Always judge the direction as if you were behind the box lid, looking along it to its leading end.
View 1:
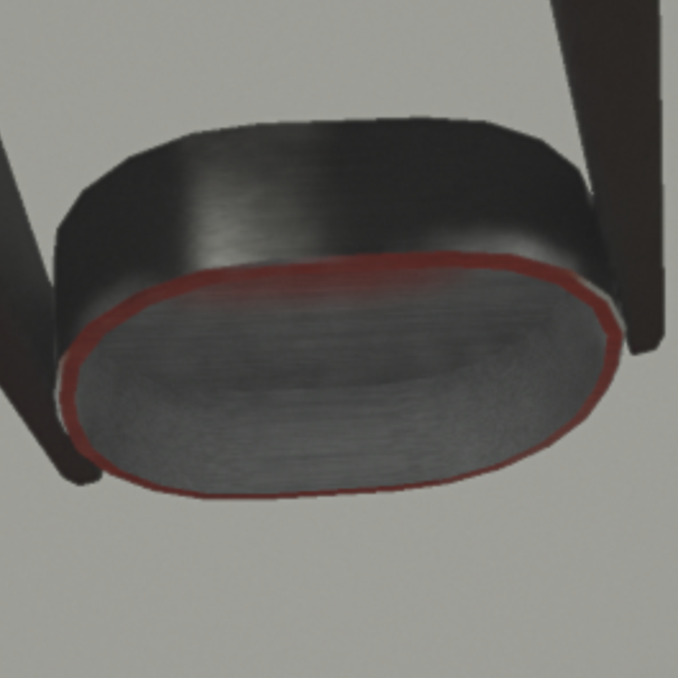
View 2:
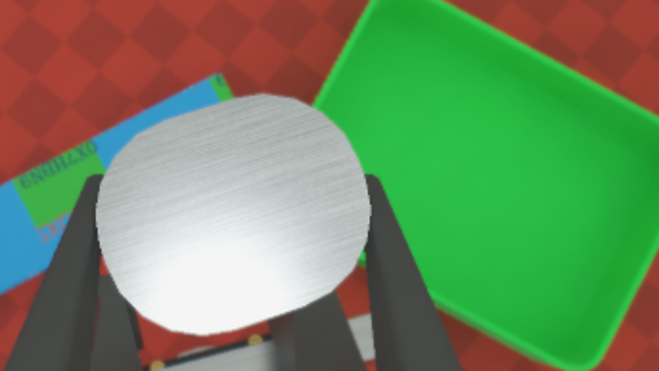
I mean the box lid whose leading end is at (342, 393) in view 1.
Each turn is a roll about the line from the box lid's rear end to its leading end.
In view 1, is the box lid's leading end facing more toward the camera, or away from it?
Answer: Toward

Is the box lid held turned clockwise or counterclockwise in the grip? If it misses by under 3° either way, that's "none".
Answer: Counterclockwise

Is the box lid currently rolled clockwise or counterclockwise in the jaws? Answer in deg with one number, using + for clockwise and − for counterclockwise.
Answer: -18
